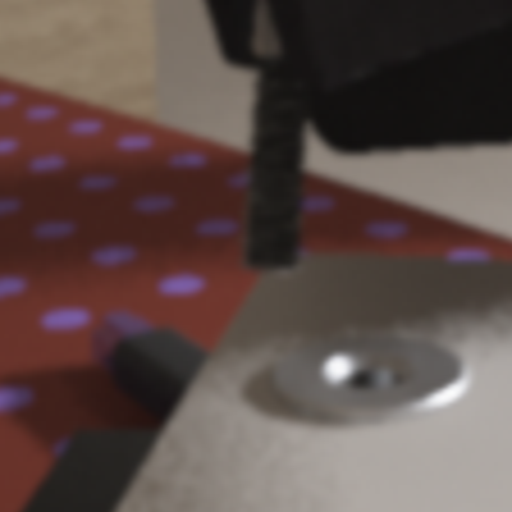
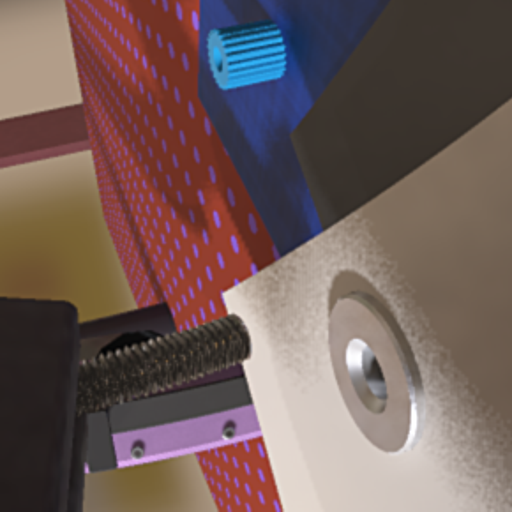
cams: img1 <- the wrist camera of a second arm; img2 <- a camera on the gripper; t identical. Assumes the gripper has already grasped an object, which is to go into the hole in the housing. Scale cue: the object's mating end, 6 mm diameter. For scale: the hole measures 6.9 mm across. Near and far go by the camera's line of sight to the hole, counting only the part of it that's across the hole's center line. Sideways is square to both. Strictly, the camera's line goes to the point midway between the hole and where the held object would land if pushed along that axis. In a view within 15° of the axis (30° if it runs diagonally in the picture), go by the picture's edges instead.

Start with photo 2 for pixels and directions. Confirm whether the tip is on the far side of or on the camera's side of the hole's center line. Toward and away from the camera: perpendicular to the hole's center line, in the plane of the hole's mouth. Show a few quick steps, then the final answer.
Photo 2: tip at [240, 336], hole at [366, 376]
Photo 1: tip at [270, 267], hole at [369, 370]
Let g be the gap along the axis, d the offset away from photo 2's camera, and s the offset downward in photo 2
s ≈ -9.4 mm
In photo 2 it looks 11.7 mm out along the axis: 0.92 g + 0.39 d + 0.03 s = 11.7
In photo 1 it looks 10.2 mm out along the axis: 0.92 g - 0.38 d - 0.03 s = 10.2
Solving: g = 11.9 mm, d = 2.7 mm
=> Far side
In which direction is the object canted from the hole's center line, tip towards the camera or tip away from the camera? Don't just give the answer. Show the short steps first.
Tip at [240, 336]
10 mm back along its center line: [160, 364]
If it were straight, that would be at [156, 360]
The difference has a component of 1.5 px towards the camera
At about 1.05 px/mm, that's 1.5 / 1.05 = 1.4 mm
Its back end leans asin(1.4 / 10) = 8° that way, so its tip points away from the camera
=> Away
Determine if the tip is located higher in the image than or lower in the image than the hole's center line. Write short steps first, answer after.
Tip at [240, 336], hole at [366, 376]
Gap along the axis ≈ 11.9 mm
Pushed straight in, it lands at [332, 306]
Its miss has a component of 78.0 px up in the image
Scale that way ≈ 8.3 px/mm
Offset = 78.0 / 8.3 = 9.4 mm
=> Higher
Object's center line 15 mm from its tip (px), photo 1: [280, 113]
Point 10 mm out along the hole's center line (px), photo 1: [369, 276]
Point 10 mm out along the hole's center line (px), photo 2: [286, 407]
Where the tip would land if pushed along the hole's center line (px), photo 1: [274, 380]
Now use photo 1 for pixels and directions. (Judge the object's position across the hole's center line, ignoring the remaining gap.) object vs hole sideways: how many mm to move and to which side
9.6 mm, right
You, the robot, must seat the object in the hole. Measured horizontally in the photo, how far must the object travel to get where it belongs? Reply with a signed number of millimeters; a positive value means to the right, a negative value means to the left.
+9.6 mm
